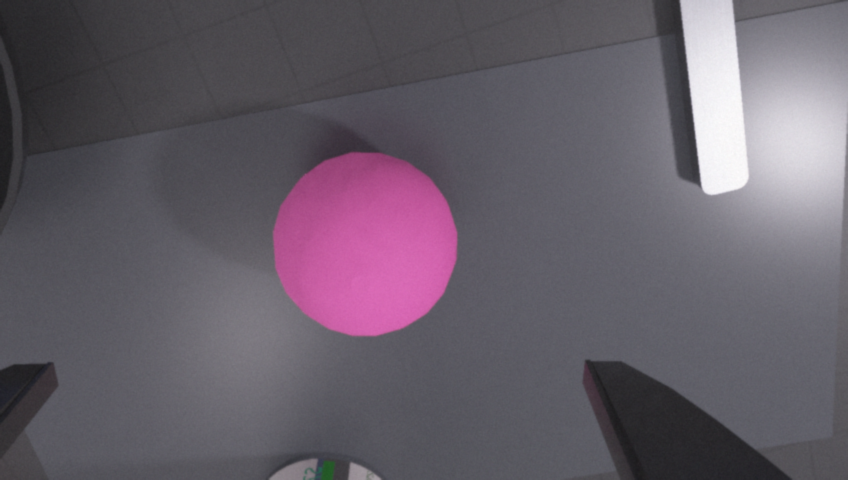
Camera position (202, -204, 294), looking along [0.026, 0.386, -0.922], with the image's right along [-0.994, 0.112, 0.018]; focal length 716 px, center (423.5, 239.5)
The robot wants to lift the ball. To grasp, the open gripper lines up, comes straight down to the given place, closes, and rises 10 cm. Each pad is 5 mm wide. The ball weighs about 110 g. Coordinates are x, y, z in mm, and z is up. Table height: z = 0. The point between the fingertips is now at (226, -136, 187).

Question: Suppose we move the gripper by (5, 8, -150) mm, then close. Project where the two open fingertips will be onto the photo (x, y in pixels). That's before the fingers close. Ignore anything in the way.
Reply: (233, 168) and (480, 169)

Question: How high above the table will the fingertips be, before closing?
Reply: 37 mm

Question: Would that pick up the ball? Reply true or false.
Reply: false

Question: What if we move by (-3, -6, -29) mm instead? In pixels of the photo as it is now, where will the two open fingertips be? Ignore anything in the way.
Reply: (125, 269) and (564, 269)

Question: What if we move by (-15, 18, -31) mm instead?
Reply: (210, 357) and (622, 356)
